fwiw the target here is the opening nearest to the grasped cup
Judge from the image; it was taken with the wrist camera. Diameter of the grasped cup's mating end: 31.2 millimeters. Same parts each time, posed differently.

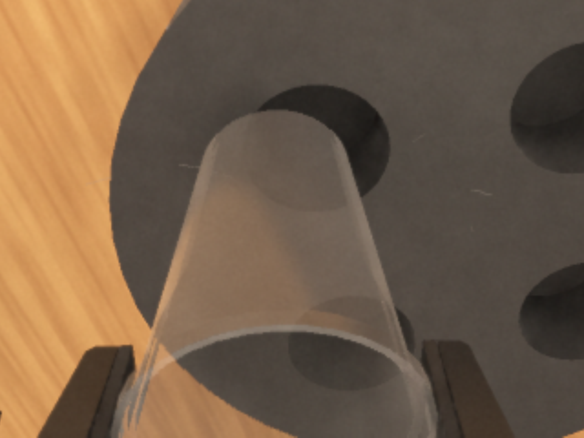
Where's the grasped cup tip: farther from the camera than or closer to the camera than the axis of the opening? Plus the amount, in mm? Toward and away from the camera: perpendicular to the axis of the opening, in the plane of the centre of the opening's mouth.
0.6 mm farther

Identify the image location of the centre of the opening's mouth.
[315, 151]

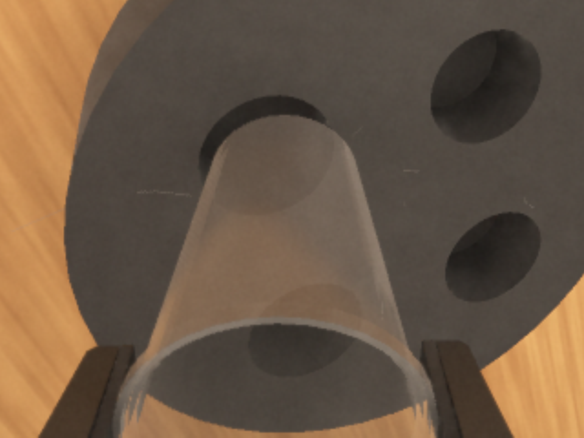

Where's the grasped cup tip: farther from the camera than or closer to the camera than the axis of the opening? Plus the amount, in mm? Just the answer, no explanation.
4.7 mm closer

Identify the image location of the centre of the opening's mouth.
[268, 157]

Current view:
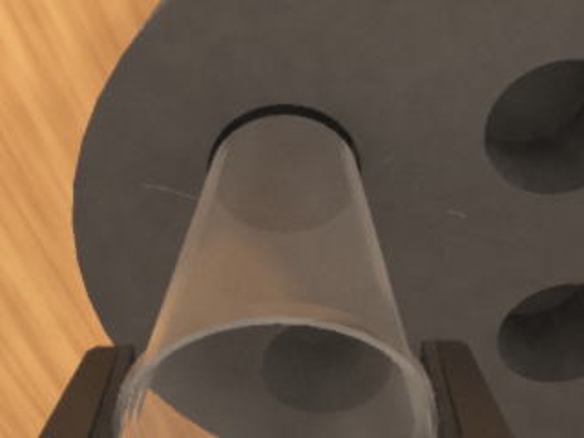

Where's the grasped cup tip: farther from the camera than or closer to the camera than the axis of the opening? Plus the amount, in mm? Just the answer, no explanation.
0.0 mm

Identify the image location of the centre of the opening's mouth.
[284, 171]

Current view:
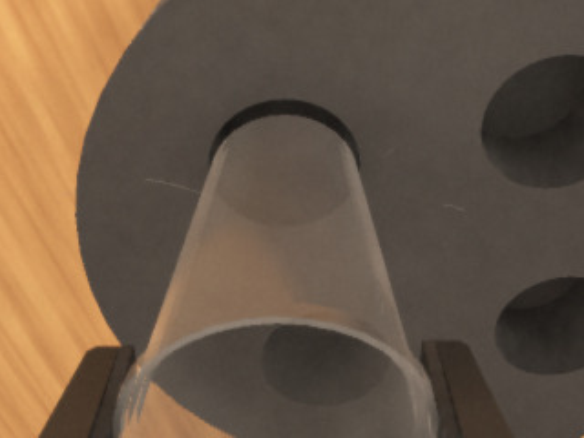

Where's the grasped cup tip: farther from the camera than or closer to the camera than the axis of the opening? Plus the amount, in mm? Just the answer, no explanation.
0.1 mm farther

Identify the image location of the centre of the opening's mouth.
[284, 165]

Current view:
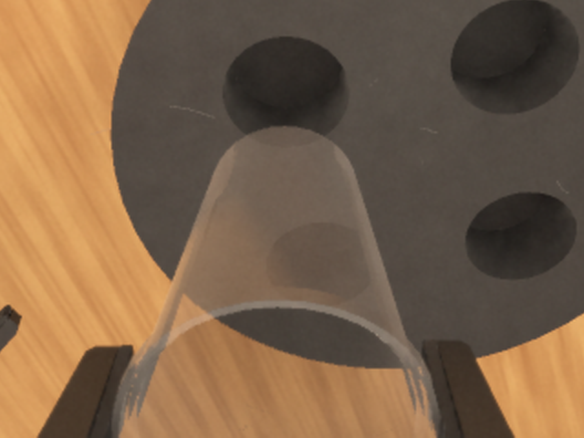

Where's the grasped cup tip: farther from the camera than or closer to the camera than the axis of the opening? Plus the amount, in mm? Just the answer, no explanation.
5.9 mm farther

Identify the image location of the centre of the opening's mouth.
[286, 94]

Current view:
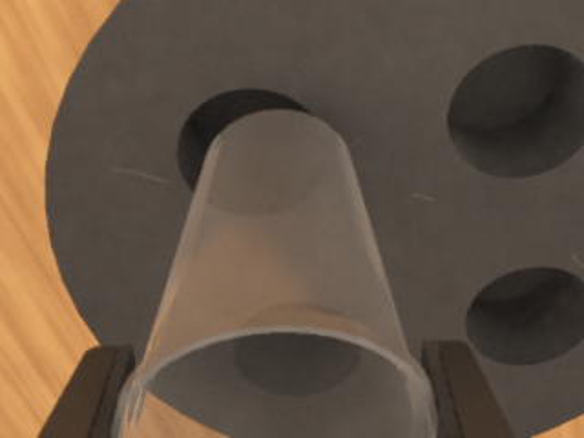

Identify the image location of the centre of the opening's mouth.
[252, 155]

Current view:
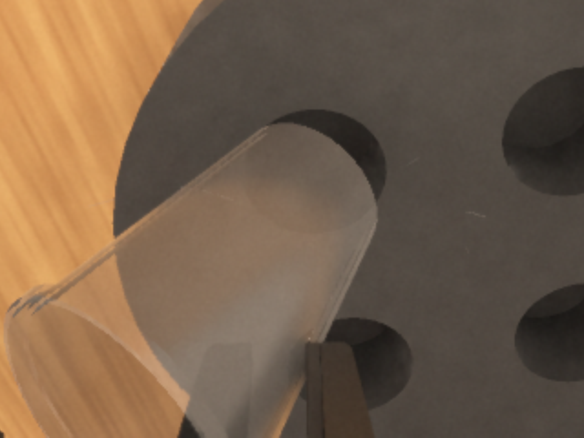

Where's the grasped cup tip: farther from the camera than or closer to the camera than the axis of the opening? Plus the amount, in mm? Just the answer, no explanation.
5.6 mm closer

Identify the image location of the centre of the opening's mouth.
[314, 173]

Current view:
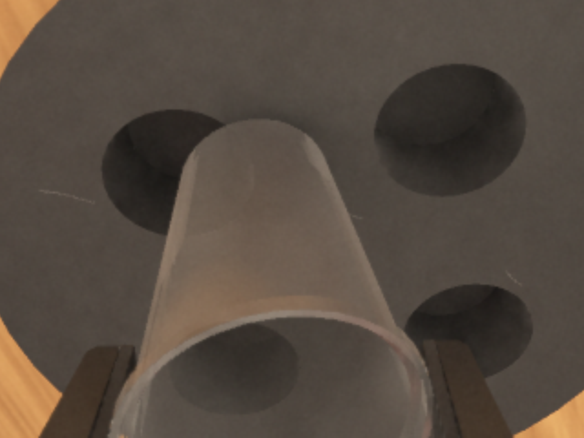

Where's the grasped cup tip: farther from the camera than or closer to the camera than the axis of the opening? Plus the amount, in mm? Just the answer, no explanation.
4.5 mm closer

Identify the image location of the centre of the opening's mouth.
[178, 176]
